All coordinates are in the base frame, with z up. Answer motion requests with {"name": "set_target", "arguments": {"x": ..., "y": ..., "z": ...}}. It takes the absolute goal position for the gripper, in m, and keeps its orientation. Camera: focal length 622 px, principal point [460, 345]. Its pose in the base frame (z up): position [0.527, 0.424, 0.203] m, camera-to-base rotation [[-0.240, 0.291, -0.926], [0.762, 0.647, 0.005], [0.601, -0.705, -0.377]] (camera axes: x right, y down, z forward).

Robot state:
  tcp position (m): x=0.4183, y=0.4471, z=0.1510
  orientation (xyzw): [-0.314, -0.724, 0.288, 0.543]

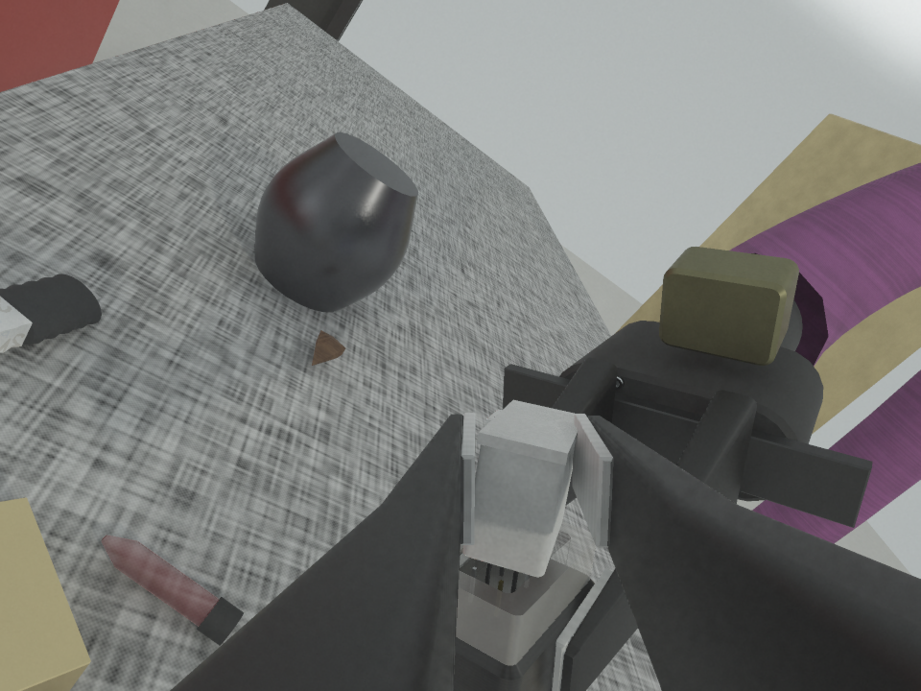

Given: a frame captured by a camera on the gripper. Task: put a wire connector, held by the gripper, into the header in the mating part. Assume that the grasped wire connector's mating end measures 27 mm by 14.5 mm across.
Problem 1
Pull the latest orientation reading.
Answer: [-0.314, -0.724, 0.288, 0.543]

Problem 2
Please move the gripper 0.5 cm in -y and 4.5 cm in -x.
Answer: {"name": "set_target", "arguments": {"x": 0.3733, "y": 0.4421, "z": 0.1510}}
